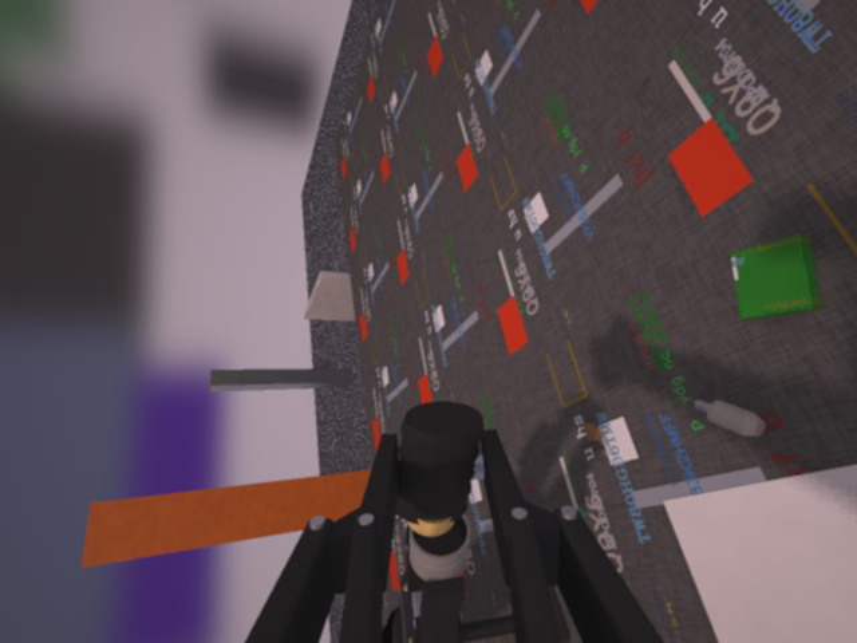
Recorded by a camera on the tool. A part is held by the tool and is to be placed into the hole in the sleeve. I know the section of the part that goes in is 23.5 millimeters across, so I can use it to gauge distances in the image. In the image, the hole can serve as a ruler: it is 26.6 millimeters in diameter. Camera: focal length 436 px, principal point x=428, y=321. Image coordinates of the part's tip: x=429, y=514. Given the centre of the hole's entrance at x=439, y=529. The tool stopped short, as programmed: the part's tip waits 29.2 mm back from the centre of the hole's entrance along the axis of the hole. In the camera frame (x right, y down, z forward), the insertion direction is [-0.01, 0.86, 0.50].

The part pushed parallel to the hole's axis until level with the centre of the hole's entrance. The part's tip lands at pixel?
x=428, y=552

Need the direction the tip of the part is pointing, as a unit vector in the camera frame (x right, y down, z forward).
[-0.10, 0.87, 0.49]

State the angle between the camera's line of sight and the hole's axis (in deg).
34

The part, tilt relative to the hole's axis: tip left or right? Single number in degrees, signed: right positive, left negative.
-5

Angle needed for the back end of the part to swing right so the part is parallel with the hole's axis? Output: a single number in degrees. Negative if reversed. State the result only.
-5

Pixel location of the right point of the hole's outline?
x=465, y=530

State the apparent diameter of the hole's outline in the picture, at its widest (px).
51

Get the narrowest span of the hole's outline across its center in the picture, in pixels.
47

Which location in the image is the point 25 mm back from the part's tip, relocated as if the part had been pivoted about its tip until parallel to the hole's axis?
x=430, y=476

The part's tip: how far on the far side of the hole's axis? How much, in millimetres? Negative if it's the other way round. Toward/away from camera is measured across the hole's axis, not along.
-13

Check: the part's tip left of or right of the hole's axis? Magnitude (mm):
5 mm left

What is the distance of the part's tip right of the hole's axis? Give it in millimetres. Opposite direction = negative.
-5
